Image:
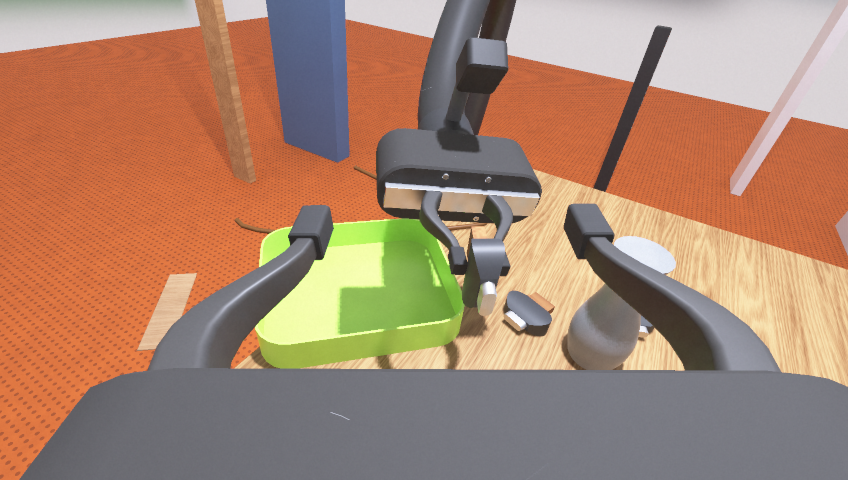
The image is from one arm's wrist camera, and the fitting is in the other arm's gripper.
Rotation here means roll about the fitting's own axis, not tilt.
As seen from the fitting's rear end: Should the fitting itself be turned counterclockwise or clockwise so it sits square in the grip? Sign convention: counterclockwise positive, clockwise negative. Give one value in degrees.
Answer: 7

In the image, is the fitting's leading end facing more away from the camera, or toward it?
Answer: toward
